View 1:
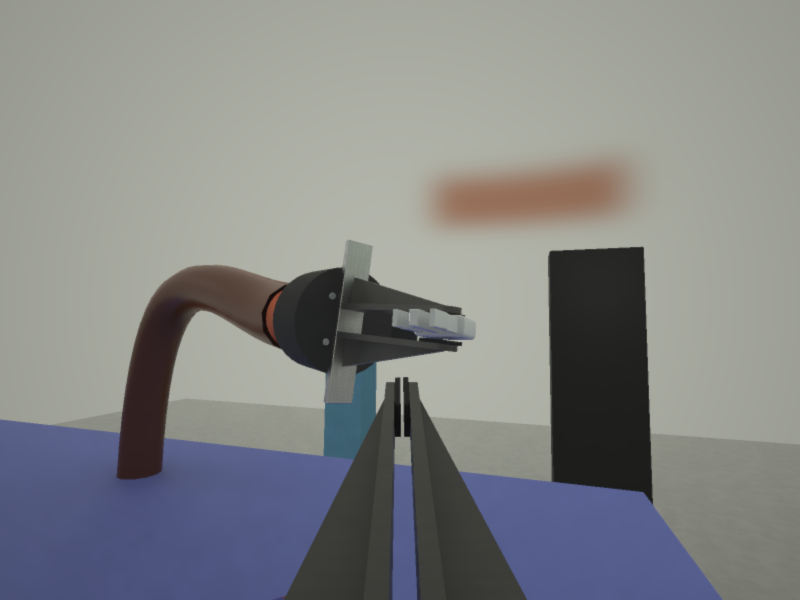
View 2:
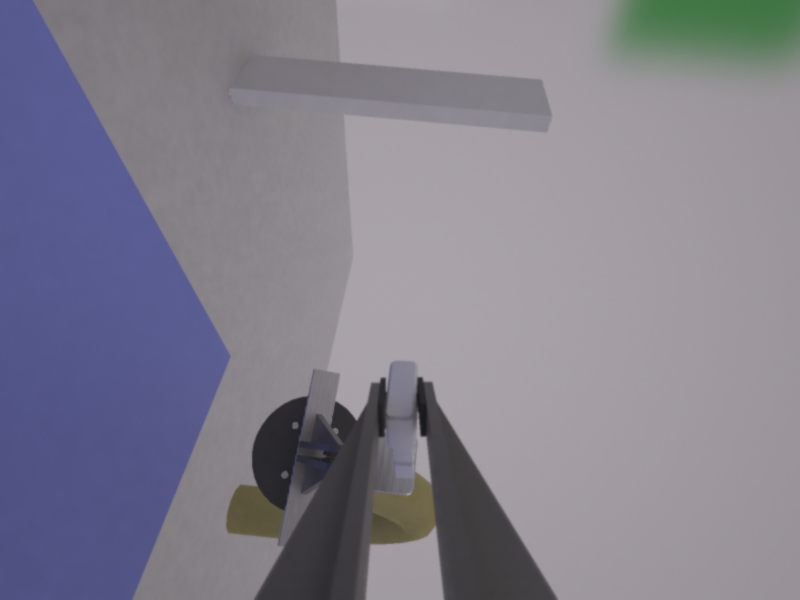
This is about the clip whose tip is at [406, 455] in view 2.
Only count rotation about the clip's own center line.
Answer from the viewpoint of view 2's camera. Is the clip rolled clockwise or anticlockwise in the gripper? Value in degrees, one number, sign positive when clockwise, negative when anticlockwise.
5
